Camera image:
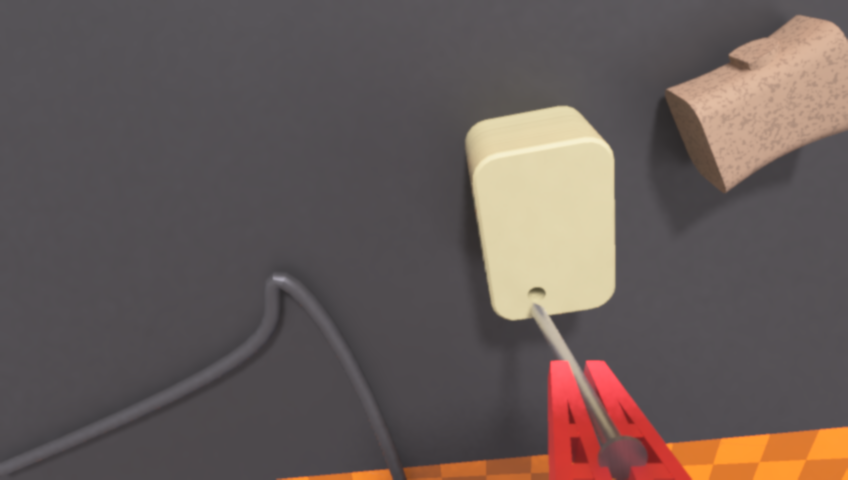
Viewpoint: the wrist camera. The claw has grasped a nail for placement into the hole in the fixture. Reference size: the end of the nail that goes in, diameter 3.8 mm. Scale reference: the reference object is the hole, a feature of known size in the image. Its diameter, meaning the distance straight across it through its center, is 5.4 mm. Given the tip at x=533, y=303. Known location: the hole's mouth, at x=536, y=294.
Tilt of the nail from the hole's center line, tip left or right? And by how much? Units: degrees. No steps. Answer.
Left, 6°

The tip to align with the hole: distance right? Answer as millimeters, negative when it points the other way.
1.7

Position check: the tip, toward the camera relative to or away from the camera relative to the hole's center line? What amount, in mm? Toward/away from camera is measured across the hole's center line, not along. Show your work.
Tip at x=533, y=303, hole at x=536, y=294
Gap along the axis ≈ 0.2 mm
Pushed straight in, it lands at x=533, y=302
Its miss has a component of 7.2 px away from the camera
Scale that way ≈ 2.71 px/mm
Offset = 7.2 / 2.71 = 2.7 mm
Answer: Away, 2.7 mm

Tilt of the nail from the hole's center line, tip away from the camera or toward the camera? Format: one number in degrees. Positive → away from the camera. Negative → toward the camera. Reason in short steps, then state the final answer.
Tip at x=533, y=303
50 mm back along its center line: x=590, y=402
If it were straight, that would be at x=576, y=446
The difference has a component of 33.8 px toward the camera
At about 3.26 px/mm, that's 33.8 / 3.26 = 10.4 mm
Its tail end leans asin(10.4 / 50) = 12° that way, so its tip points away from the camera
Answer: 12

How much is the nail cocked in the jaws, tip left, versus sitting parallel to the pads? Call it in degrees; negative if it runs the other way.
2

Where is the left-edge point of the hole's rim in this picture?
x=527, y=296

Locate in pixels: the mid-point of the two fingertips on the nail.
x=575, y=370

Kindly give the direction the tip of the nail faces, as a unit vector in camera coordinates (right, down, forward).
[-0.03, -0.29, 0.96]

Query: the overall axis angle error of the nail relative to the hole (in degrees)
13°
